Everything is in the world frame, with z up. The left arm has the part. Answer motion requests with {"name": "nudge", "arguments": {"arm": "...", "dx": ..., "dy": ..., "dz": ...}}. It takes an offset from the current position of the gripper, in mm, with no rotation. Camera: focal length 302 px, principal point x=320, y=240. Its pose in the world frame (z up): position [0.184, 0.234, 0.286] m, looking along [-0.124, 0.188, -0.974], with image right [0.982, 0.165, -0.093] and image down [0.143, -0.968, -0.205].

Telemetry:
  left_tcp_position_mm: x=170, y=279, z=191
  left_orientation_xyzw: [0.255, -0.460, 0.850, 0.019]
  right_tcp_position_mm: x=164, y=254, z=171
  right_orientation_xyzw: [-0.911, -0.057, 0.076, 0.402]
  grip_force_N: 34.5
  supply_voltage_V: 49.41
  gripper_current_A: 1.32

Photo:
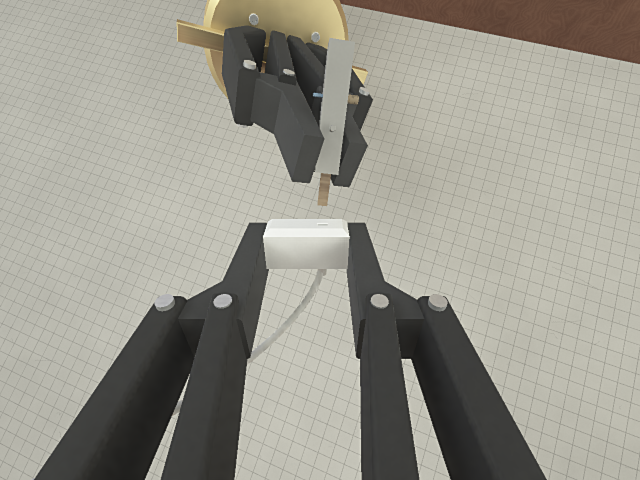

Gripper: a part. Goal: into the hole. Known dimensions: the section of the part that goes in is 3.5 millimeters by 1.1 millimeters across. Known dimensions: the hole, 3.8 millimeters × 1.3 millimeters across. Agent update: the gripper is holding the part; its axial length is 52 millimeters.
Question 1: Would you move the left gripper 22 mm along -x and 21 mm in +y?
{"name": "nudge", "arguments": {"arm": "left", "dx": -22, "dy": 21, "dz": 0}}
